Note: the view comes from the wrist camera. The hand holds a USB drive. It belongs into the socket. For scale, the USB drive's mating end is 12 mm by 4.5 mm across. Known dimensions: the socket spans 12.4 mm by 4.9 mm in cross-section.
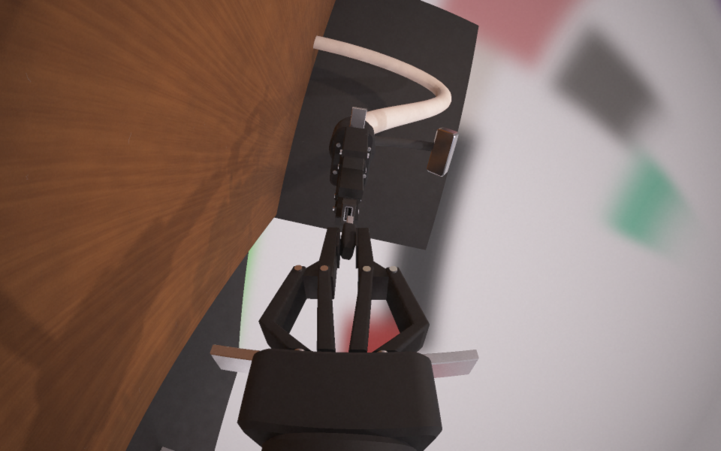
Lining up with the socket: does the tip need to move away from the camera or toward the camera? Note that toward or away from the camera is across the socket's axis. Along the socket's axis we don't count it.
Toward

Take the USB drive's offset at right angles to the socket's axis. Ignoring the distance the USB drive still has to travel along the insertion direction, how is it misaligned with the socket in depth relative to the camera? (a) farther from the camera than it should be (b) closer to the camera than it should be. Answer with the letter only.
a

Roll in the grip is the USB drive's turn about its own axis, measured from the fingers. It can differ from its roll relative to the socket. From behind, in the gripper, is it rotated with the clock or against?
with

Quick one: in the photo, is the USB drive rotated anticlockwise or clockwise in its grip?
It's rotated clockwise in its grip.

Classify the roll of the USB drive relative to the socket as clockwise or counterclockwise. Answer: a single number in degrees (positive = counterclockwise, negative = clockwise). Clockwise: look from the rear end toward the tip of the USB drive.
-4

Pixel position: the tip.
[349, 222]

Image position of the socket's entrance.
[348, 214]

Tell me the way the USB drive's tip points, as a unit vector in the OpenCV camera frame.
[0.00, -0.55, 0.84]

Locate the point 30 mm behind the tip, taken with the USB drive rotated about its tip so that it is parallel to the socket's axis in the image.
[347, 245]

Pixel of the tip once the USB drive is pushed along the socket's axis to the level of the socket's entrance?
[349, 216]
